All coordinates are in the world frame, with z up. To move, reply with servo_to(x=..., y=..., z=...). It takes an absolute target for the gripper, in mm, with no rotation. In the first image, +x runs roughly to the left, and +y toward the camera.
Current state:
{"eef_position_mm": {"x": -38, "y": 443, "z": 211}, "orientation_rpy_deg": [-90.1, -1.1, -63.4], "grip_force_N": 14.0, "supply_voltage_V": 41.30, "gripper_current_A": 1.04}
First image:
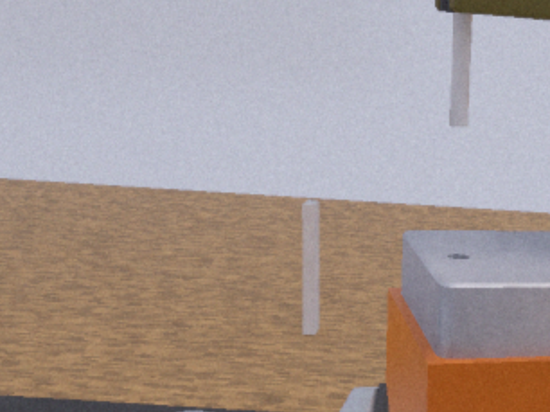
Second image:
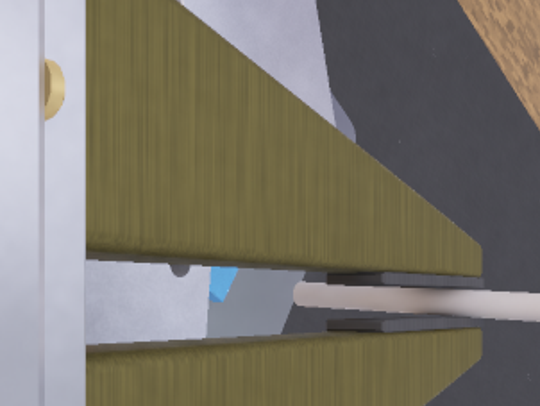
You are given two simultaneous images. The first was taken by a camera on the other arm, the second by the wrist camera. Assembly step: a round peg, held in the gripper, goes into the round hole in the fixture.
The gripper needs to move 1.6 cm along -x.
servo_to(x=-54, y=443, z=211)
